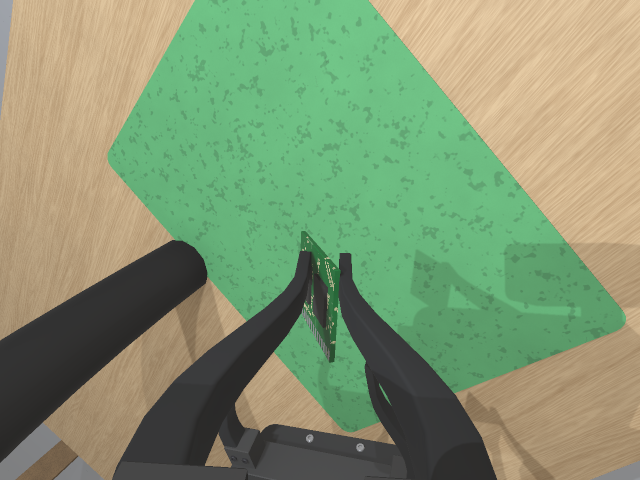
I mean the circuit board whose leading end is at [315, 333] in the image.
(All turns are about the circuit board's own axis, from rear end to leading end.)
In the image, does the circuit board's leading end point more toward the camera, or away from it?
away

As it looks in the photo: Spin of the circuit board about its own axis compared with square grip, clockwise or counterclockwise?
counterclockwise

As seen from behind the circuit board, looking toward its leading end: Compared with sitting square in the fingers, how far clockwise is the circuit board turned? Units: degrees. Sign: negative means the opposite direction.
-23

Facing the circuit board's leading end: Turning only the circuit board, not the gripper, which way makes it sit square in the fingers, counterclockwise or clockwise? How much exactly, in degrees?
23° counterclockwise
